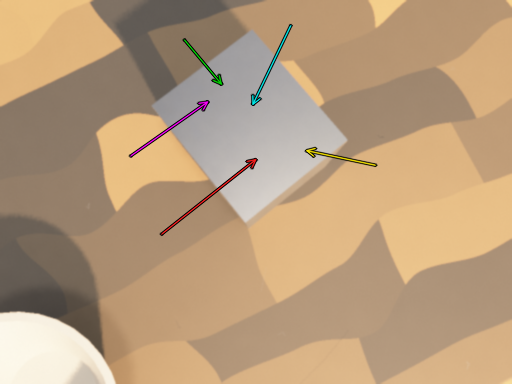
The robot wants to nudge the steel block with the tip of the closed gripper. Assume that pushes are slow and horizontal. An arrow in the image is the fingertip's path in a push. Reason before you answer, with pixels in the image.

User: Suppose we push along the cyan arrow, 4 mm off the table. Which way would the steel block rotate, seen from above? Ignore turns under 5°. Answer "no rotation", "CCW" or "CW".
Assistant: Center of mass: [250, 140]
Path: [290, 25] to [252, 104]
Looking along the push, its line passes 10 mm right of the center of mass.
Pushing on the right turns it counterclockwise.
Answer: CCW
